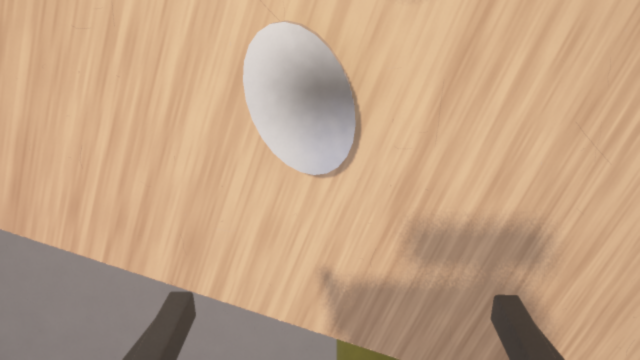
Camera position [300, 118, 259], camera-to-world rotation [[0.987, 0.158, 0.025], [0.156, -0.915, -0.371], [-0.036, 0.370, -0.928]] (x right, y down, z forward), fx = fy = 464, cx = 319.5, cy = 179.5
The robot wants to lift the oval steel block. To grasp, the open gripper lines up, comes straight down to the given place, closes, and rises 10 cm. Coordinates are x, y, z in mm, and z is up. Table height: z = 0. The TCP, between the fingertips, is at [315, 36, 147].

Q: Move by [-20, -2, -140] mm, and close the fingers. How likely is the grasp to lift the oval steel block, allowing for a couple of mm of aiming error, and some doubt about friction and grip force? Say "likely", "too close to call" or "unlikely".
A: too close to call

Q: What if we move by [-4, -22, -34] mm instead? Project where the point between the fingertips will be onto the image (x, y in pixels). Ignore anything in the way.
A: [318, 296]

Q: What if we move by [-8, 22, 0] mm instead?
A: [325, 236]

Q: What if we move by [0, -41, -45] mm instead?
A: [323, 318]
